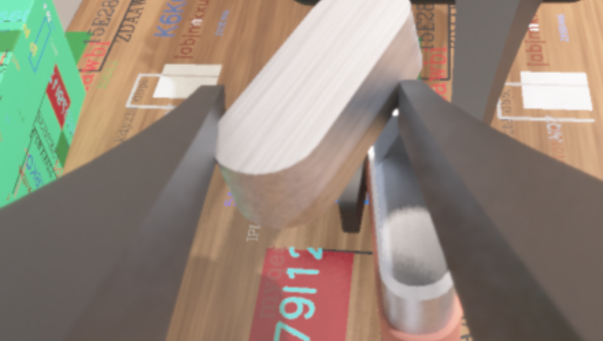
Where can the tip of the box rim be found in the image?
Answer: (409, 193)
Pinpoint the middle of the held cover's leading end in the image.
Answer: (333, 123)
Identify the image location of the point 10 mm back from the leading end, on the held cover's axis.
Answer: (321, 85)
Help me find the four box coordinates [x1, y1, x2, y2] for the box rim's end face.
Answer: [367, 103, 456, 300]
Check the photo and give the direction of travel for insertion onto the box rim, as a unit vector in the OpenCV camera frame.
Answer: [0.12, 0.65, 0.75]
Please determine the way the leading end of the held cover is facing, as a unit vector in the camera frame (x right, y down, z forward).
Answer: [0.26, 0.76, 0.59]
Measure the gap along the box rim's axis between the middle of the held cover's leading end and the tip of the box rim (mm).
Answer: 22.0
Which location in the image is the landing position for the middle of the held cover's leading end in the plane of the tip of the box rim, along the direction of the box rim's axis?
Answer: (343, 183)
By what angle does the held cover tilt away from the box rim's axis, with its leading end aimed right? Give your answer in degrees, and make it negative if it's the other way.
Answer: 7.6
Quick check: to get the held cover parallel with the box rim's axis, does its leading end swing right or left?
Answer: left
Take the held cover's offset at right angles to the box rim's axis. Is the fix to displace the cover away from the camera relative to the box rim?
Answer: No
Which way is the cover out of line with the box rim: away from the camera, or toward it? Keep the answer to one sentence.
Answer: It is out of line away from the camera.
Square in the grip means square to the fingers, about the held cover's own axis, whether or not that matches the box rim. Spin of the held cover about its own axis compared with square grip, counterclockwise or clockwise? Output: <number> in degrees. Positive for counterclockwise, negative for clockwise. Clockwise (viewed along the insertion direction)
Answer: -32.2
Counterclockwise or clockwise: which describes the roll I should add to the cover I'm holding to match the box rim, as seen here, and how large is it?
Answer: Counterclockwise, 30.8°.
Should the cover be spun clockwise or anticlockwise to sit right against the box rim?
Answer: anticlockwise
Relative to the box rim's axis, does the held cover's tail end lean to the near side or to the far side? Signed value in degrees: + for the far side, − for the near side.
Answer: 11.4
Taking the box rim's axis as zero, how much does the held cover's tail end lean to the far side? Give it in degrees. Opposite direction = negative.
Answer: 11.4
